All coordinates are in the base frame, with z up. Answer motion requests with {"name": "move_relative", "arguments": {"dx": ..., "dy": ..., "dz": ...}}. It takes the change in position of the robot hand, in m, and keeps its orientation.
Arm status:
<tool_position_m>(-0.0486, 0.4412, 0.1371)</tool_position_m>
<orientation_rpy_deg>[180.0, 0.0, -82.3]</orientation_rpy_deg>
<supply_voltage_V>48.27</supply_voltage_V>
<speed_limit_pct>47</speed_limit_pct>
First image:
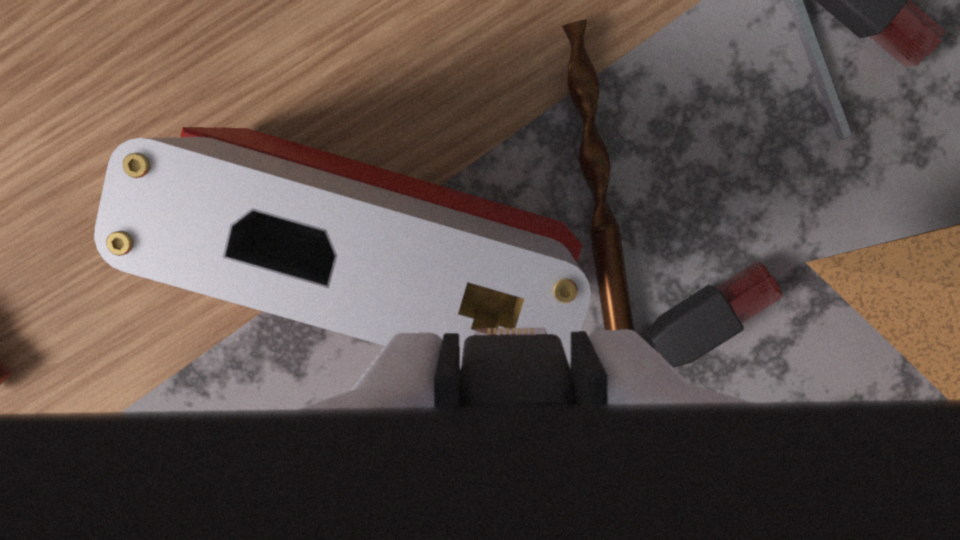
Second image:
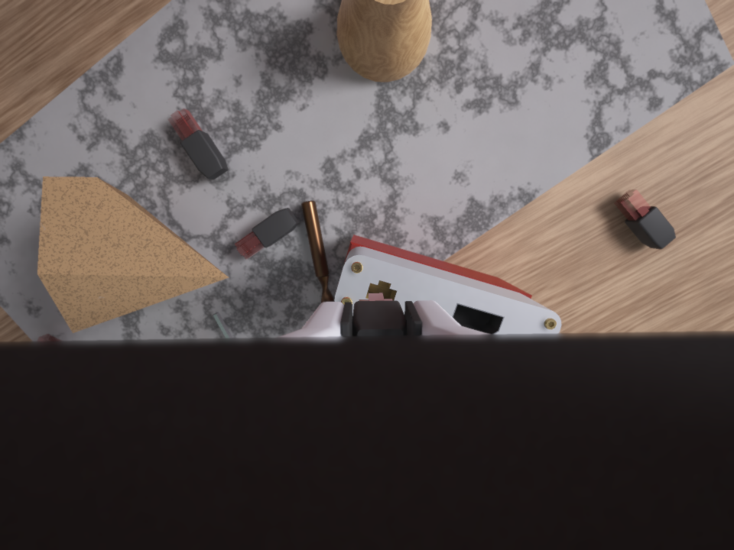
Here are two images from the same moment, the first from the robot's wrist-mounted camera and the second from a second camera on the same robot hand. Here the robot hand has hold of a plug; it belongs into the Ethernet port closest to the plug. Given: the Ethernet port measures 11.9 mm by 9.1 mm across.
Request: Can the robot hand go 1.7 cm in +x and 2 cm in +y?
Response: {"name": "move_relative", "arguments": {"dx": 0.0170, "dy": 0.0200, "dz": 0.0000}}
